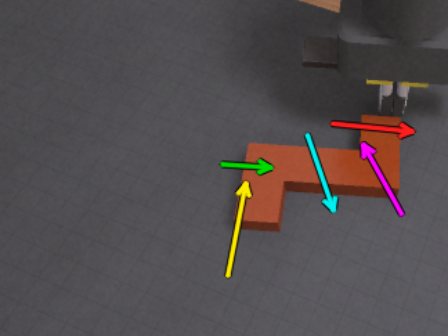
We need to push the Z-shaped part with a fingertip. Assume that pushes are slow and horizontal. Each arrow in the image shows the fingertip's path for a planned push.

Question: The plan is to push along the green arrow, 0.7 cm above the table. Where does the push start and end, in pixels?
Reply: From (222, 164) to (270, 167)

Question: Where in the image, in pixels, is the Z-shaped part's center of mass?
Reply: (322, 170)

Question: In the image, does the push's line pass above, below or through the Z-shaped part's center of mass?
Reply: Through it

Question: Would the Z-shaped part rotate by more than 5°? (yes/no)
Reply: no
